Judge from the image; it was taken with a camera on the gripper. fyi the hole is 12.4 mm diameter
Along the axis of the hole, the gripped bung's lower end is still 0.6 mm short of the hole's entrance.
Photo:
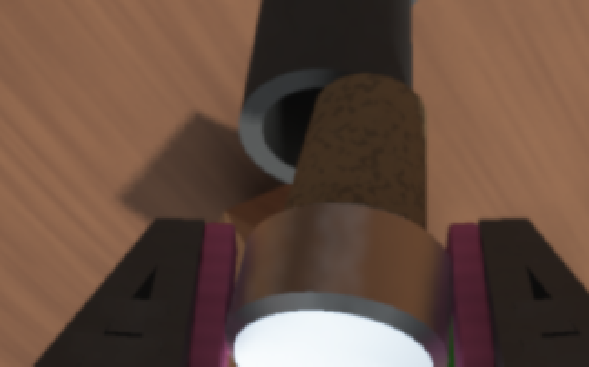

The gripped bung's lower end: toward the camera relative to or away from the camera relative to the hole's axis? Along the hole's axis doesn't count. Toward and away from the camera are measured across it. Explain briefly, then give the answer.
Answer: Tip at (371, 114), hole at (325, 133)
Gap along the axis ≈ 0.6 mm
Pushed straight in, it lands at (371, 110)
Its miss has a component of 25.4 px toward the camera
Scale that way ≈ 7.35 px/mm
Offset = 25.4 / 7.35 = 3.5 mm
Final answer: Toward
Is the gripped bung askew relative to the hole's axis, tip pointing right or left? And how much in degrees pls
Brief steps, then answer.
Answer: Tip at (371, 114)
20 mm back along its center line: (345, 288)
If it were straight, that would be at (365, 287)
The difference has a component of 20.0 px left
At about 12.72 px/mm, that's 20.0 / 12.72 = 1.6 mm
Its back end leans asin(1.6 / 20) = 5° that way, so its tip points right
Final answer: 5 degrees right
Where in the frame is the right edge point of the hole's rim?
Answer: (389, 136)
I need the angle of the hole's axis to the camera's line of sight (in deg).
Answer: 46
